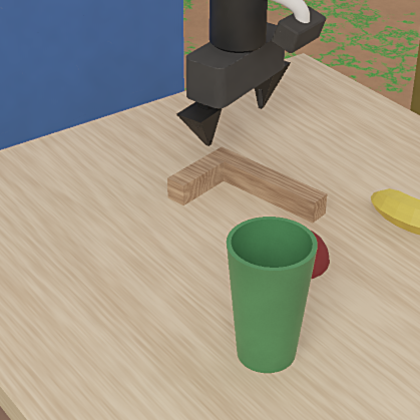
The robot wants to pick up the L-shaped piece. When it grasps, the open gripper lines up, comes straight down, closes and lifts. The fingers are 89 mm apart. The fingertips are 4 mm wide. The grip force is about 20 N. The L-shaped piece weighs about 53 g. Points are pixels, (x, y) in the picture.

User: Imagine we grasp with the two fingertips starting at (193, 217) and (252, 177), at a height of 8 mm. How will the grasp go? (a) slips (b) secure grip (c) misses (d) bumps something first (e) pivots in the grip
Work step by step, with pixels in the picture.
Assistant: Way in: a finger hits the L-shaped piece at (251, 164).
Answer: d
